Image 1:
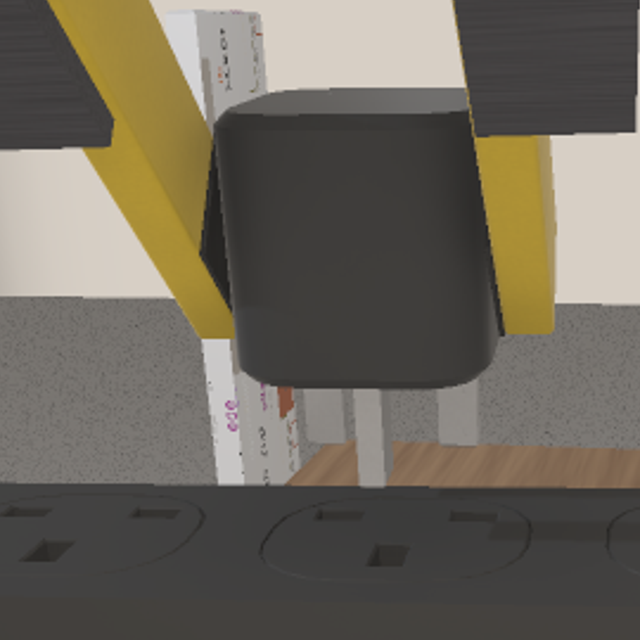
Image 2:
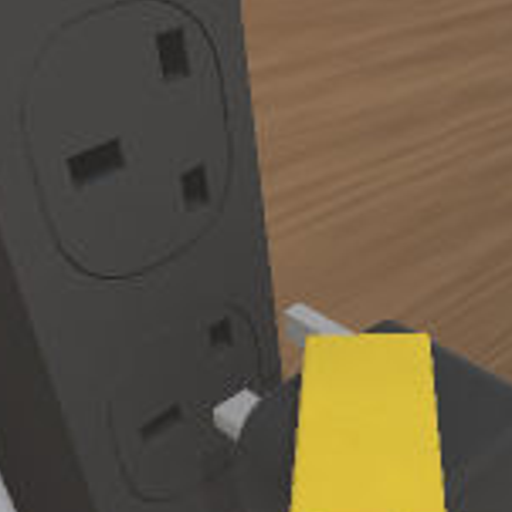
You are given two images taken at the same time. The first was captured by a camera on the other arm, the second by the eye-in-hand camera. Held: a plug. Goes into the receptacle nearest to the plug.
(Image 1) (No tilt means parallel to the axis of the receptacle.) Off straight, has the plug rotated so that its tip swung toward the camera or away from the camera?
Away from the camera
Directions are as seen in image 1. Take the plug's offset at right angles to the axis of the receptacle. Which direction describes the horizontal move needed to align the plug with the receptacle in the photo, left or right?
Right
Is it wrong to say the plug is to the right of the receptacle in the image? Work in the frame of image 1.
Yes
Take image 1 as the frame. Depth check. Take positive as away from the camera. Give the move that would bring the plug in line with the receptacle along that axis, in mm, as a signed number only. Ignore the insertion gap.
-10.3
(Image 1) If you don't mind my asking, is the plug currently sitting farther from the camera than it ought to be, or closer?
farther
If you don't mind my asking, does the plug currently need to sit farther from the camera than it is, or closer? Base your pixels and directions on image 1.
closer
